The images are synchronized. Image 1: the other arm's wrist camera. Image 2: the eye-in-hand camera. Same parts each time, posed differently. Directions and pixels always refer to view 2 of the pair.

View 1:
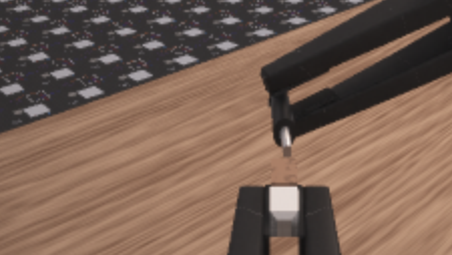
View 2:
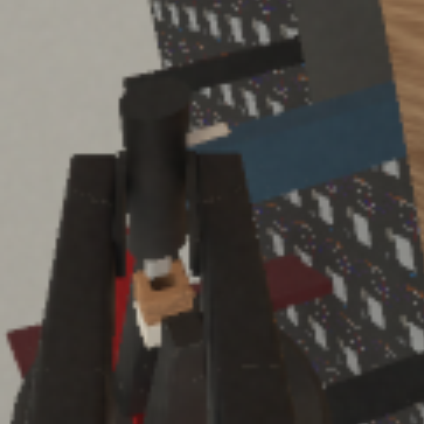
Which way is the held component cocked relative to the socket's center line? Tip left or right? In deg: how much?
0 deg
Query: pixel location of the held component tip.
(157, 270)
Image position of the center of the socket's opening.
(163, 281)

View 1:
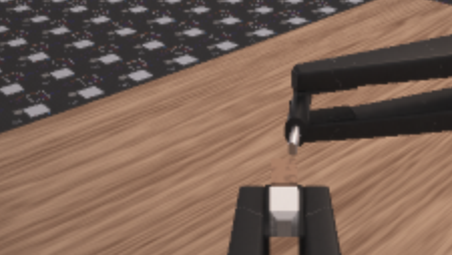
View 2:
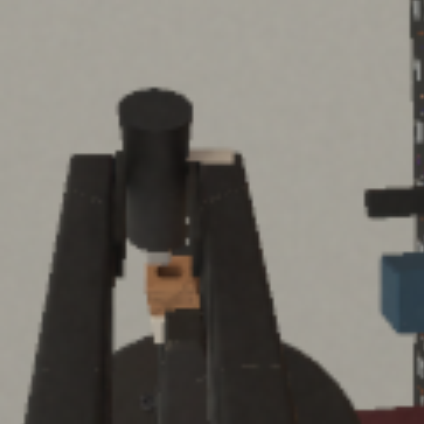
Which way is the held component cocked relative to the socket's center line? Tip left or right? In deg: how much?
3 deg left
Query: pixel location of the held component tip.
(157, 259)
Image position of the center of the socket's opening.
(170, 271)

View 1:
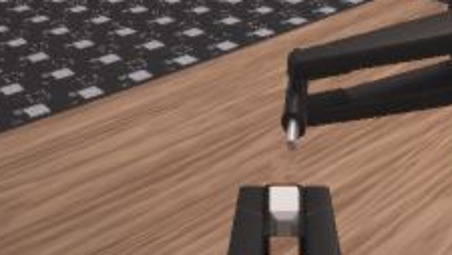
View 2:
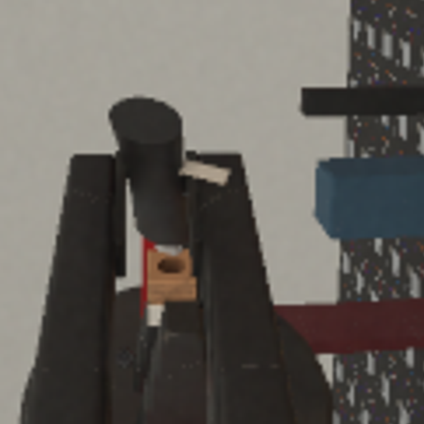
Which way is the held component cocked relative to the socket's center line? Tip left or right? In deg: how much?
4 deg right
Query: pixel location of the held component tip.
(169, 247)
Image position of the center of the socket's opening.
(171, 265)

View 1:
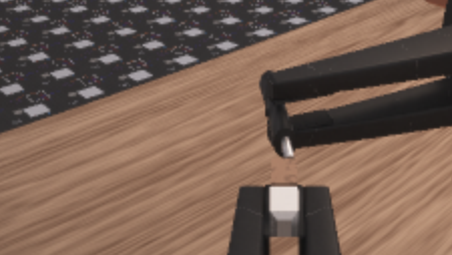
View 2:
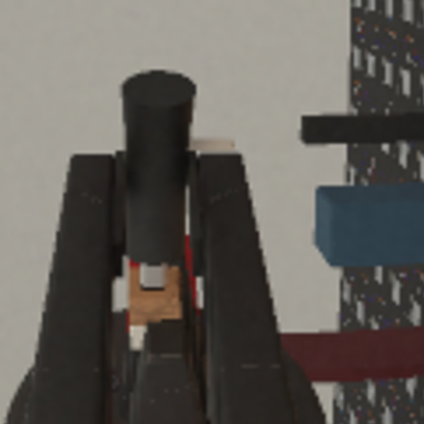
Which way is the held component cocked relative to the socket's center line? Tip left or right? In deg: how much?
2 deg left
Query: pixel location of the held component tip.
(153, 281)
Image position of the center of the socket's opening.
(153, 283)

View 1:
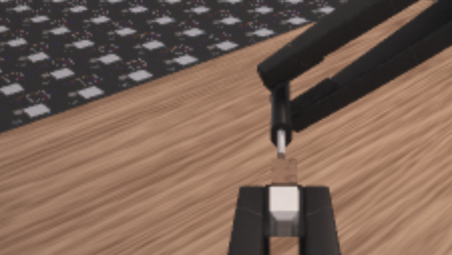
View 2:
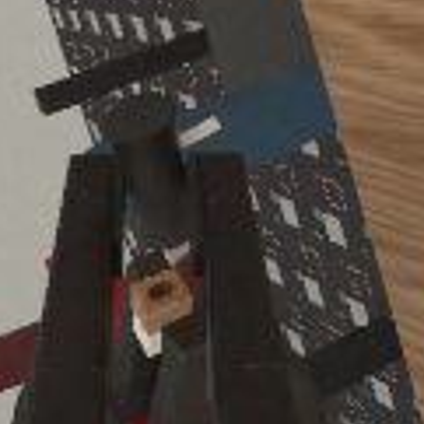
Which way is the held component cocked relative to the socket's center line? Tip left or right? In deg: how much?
7 deg right
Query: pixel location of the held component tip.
(177, 252)
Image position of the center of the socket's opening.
(161, 290)

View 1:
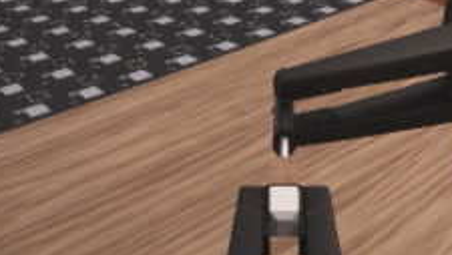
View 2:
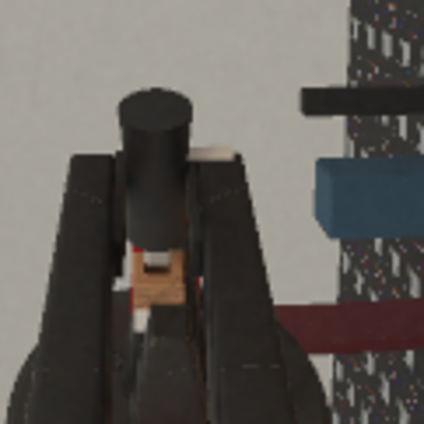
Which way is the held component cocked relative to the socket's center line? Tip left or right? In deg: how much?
0 deg
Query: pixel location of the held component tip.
(157, 259)
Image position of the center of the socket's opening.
(157, 267)
